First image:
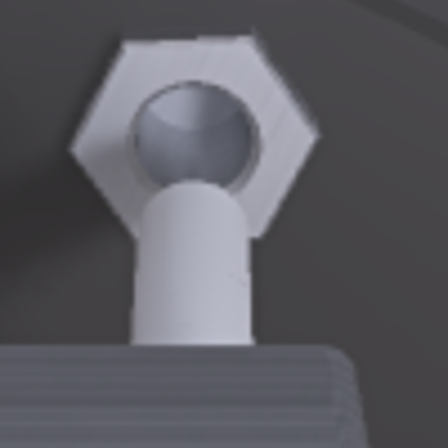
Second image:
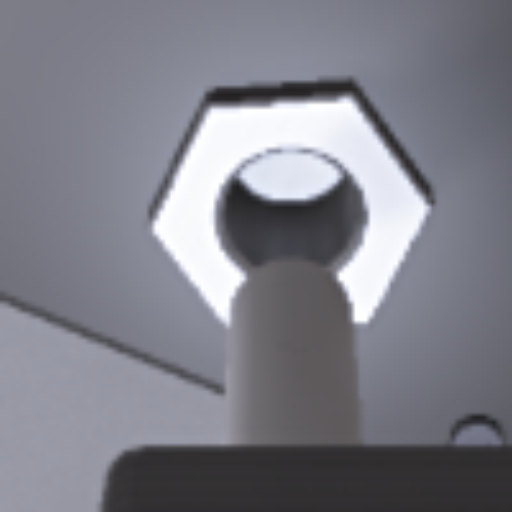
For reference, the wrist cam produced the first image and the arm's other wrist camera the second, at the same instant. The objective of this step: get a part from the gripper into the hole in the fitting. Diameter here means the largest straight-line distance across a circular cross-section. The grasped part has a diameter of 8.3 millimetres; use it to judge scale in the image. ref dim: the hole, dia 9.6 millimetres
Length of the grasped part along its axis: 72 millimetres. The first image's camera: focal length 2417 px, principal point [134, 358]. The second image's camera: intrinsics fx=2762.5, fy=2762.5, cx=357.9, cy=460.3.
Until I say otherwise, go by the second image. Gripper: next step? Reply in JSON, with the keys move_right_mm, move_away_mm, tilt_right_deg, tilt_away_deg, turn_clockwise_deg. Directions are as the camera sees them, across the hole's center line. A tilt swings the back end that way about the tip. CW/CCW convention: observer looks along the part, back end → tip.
{"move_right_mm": 0.0, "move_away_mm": 0.1, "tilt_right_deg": 0, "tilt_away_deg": 0, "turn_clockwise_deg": 0}
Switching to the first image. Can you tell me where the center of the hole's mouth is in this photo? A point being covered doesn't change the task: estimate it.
[193, 145]
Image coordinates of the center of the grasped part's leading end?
[193, 232]
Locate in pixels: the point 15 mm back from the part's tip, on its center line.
[191, 320]
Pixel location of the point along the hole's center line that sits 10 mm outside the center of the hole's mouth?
[193, 194]
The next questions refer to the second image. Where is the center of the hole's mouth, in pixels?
[290, 218]
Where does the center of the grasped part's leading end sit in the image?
[291, 316]
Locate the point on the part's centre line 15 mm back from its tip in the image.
[292, 417]
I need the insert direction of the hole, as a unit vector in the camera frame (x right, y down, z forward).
[-0.03, -0.46, 0.89]
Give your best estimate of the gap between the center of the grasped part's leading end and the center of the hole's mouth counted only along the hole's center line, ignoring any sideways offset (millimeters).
17.0 mm
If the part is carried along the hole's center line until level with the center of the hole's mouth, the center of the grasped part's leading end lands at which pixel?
[290, 217]
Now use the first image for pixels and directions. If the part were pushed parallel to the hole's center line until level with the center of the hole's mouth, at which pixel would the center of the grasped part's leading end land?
[194, 145]
